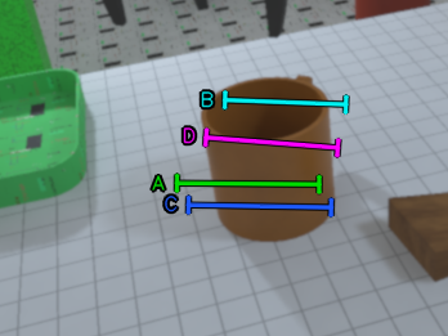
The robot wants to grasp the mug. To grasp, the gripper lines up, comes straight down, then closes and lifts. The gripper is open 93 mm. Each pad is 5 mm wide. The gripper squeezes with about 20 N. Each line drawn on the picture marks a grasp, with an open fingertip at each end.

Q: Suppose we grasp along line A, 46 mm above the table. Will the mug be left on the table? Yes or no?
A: Yes
